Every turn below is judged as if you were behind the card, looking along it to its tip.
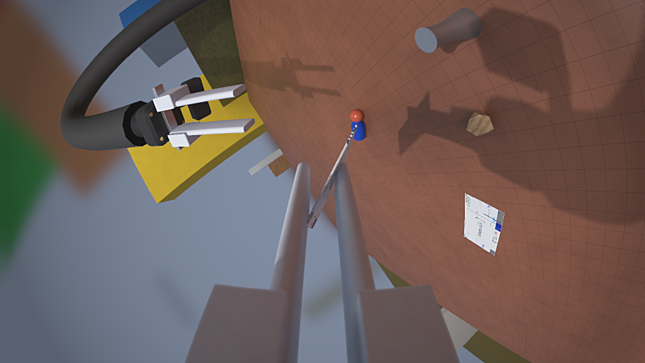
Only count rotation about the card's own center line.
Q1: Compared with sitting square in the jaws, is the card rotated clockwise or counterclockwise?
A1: clockwise
